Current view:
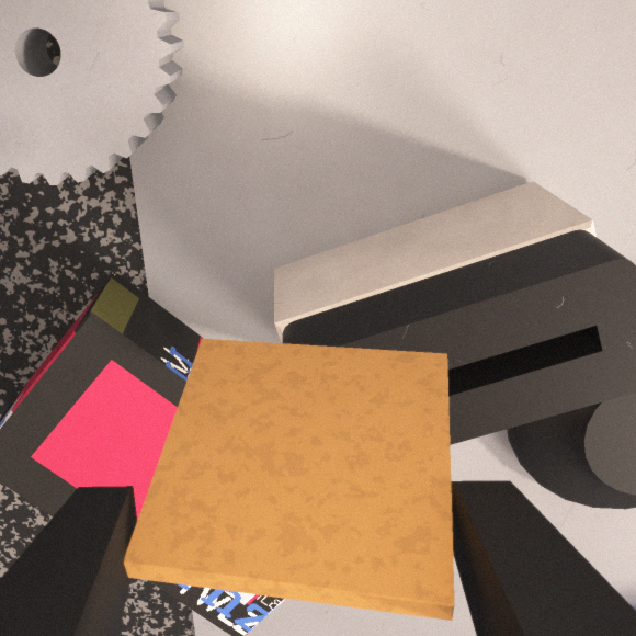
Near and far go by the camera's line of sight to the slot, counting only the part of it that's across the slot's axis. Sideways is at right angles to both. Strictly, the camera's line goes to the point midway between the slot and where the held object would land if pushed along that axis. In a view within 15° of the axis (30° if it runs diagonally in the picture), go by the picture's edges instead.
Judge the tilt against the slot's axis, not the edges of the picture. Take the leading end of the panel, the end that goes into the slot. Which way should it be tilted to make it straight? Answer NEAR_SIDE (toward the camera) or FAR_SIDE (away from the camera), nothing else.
FAR_SIDE
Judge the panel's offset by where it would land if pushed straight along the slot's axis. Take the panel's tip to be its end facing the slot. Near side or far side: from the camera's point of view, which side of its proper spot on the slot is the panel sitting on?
Near side
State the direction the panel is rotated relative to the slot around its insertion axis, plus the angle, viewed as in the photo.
clockwise, 18°
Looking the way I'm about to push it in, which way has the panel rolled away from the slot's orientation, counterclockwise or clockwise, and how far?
Clockwise, 18°.
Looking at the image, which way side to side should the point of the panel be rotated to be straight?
Left
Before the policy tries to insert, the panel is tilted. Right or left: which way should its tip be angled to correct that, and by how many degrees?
Left, 15 degrees
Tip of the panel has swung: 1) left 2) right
2
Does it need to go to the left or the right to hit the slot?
right
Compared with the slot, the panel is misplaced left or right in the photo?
Left
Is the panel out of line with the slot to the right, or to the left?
left
